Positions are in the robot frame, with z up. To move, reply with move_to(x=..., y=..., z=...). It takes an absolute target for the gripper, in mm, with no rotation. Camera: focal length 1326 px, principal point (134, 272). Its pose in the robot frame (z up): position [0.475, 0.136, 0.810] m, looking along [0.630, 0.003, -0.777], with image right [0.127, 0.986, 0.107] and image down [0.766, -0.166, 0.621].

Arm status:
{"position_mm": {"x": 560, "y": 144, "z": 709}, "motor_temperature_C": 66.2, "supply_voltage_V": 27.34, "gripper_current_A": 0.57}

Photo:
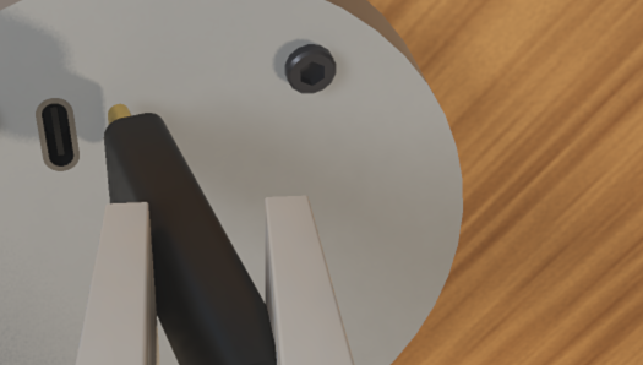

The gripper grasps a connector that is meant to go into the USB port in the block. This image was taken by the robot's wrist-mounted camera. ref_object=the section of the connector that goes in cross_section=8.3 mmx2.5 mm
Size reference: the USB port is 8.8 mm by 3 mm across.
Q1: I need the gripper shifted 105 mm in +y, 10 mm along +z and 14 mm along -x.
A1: move_to(x=546, y=249, z=719)
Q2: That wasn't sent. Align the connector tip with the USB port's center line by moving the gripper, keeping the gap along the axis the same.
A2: move_to(x=560, y=137, z=709)
